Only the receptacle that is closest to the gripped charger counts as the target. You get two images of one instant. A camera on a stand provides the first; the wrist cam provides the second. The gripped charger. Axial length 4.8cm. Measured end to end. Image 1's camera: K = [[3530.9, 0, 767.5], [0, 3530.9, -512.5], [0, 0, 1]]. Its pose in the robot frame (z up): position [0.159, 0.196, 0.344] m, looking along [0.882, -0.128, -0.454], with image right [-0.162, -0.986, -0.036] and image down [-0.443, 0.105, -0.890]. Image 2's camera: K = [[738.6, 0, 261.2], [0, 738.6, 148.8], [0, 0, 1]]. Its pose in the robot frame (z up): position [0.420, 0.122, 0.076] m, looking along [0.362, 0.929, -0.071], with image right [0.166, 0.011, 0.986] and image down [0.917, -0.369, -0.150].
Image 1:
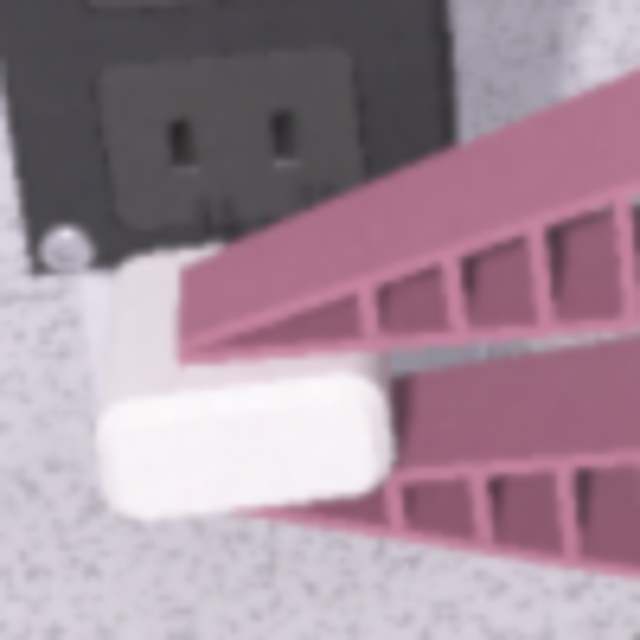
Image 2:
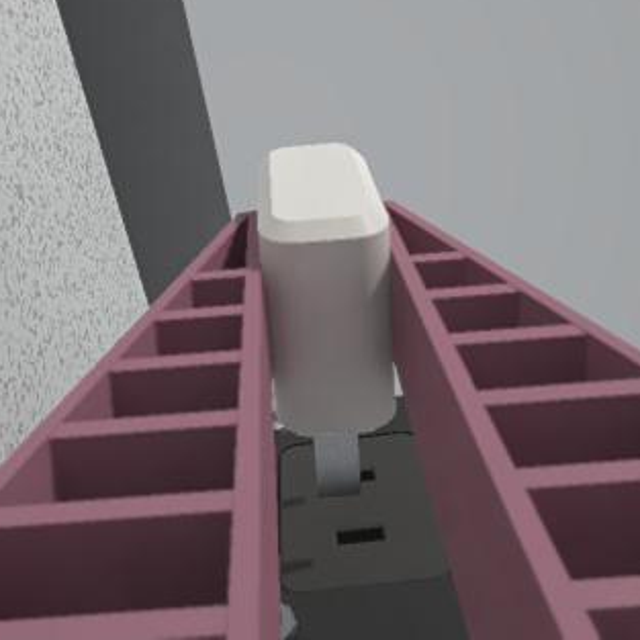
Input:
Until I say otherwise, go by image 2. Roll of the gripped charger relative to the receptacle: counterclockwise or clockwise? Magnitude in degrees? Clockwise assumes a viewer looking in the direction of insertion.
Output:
counterclockwise, 2°
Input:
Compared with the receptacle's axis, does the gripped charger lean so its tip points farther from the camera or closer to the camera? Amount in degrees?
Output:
farther, 1°
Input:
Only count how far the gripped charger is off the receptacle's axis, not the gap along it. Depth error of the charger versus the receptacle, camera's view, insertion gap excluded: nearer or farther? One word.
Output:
nearer
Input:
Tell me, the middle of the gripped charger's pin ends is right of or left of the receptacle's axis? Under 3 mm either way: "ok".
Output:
ok
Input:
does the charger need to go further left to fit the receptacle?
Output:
no
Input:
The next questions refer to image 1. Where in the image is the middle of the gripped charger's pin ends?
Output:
(256, 209)
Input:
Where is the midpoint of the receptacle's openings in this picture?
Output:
(233, 142)
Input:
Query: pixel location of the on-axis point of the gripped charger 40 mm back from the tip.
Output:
(246, 411)
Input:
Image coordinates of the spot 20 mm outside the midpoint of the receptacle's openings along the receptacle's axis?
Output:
(225, 244)
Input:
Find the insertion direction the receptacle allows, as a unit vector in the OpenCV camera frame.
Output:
[-0.09, -0.45, 0.89]
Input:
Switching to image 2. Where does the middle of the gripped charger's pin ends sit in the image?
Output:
(335, 463)
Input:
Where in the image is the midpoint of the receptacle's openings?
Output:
(355, 503)
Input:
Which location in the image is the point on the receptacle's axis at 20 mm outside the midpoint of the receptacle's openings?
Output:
(339, 402)
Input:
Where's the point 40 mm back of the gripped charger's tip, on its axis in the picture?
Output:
(319, 233)
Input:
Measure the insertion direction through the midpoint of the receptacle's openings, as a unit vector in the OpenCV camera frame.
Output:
[0.16, 0.94, 0.29]
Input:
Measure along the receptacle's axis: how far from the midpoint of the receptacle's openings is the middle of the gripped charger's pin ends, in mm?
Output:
11.0 mm
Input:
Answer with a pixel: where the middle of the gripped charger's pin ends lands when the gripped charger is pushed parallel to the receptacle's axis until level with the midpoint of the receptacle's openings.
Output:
(344, 519)
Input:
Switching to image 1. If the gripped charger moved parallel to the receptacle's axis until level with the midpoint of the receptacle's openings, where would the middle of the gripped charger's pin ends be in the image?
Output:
(259, 153)
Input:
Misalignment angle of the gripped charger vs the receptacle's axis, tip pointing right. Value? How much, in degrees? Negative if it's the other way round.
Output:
0
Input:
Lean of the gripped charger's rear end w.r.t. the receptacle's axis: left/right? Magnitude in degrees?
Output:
0°
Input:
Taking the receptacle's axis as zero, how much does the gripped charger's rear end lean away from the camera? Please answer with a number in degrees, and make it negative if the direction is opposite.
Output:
-5
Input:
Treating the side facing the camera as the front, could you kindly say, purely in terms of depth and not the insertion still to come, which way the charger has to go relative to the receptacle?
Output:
Toward the front
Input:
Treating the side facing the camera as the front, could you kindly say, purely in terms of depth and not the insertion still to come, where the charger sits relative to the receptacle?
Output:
Behind it
